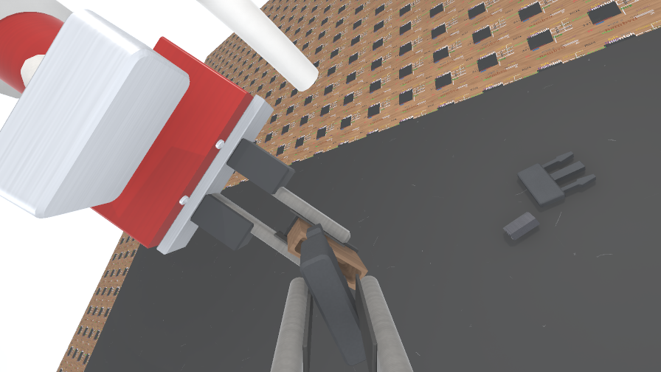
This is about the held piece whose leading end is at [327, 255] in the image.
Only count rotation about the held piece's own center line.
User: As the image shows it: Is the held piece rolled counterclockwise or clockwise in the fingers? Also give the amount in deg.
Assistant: 23° counterclockwise
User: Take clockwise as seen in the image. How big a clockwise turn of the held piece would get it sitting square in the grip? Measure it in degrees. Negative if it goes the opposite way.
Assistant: +23
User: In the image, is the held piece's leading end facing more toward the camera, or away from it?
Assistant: away
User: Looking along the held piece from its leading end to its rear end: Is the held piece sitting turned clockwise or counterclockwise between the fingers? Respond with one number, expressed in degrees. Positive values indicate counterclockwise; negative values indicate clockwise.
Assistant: -23
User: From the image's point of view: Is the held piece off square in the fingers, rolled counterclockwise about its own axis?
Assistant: yes
